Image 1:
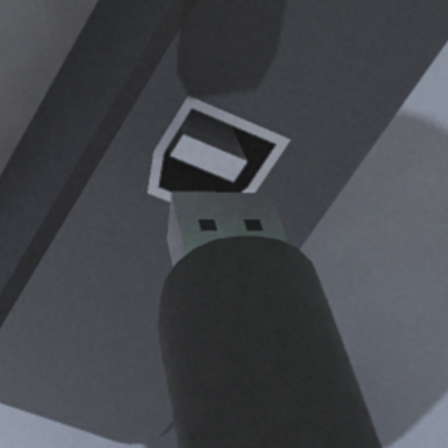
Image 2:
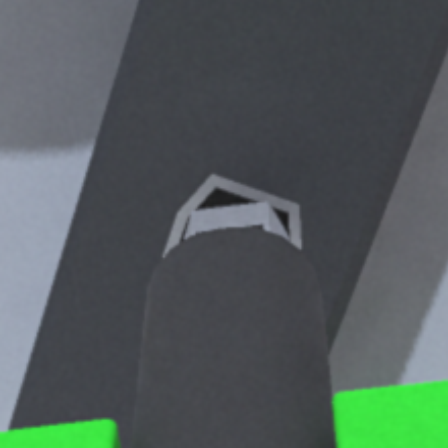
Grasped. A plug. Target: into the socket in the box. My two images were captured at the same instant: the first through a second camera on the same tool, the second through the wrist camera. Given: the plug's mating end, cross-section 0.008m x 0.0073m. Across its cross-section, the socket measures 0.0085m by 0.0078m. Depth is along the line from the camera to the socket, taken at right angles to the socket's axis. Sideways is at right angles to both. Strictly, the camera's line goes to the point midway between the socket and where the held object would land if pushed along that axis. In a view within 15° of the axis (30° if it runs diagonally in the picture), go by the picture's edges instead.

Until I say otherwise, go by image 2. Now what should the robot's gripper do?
Swing the plug's rear end 5.3 degrees to the left, pivoting on its tip. Turn it 25.8 degrees clockwise, as seen from its rear end. Move the plug 2.1 mm away from the viewer. Then guide it straight in.
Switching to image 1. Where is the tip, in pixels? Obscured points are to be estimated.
(216,230)
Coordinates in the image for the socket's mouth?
(210,163)
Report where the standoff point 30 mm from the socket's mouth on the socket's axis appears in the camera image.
(298,379)
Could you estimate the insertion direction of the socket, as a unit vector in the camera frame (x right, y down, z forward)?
[-0.08, -0.59, 0.80]
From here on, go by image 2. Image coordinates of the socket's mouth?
(236,245)
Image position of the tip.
(236,252)
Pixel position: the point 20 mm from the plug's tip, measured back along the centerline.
(236,364)
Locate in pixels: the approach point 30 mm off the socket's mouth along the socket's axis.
(196,392)
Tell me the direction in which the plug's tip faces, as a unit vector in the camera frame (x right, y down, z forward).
[0.00, -0.51, 0.86]
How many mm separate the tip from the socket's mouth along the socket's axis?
7.7 mm
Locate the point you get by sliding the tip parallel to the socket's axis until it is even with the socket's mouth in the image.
(244,220)
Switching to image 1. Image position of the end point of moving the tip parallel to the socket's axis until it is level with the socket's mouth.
(198,182)
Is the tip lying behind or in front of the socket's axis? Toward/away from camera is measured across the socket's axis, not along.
behind
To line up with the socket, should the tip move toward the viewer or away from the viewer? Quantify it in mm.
1.4 mm toward
